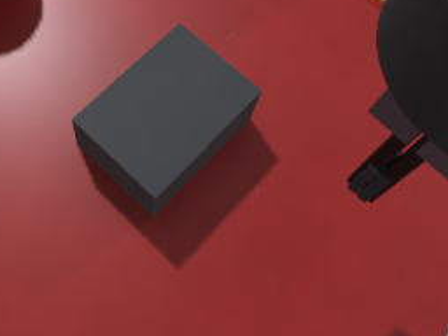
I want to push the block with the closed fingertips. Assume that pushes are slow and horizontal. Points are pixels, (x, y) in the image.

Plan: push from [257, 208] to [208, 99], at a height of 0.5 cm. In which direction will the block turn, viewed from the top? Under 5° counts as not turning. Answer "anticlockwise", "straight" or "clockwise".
anticlockwise
